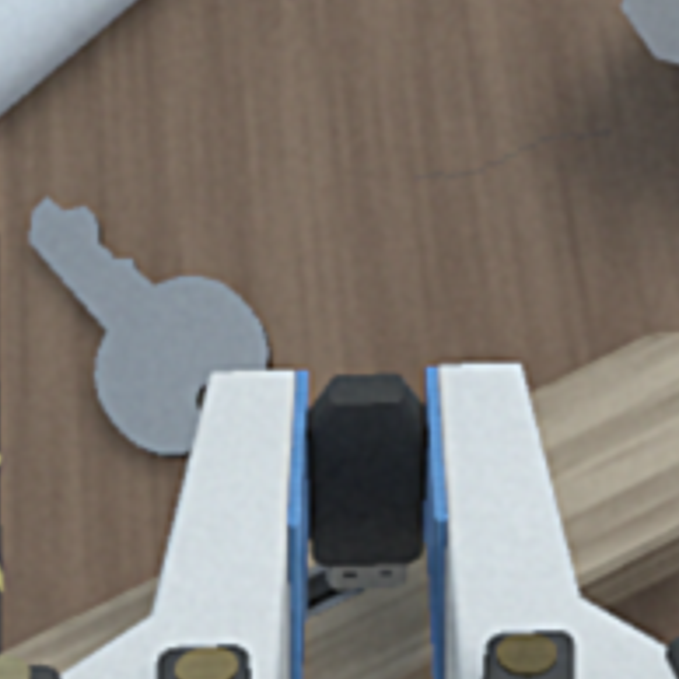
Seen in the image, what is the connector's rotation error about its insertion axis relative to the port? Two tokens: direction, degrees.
clockwise 20
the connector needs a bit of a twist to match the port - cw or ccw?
ccw
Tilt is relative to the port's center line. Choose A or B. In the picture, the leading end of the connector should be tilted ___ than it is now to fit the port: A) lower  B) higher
B
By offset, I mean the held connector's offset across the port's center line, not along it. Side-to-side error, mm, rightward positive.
4.6 mm
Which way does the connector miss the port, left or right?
right
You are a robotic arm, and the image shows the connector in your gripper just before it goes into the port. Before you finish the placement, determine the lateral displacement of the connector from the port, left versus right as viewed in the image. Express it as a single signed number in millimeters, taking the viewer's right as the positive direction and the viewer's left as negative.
+4.6 mm
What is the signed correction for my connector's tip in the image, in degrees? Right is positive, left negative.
10°
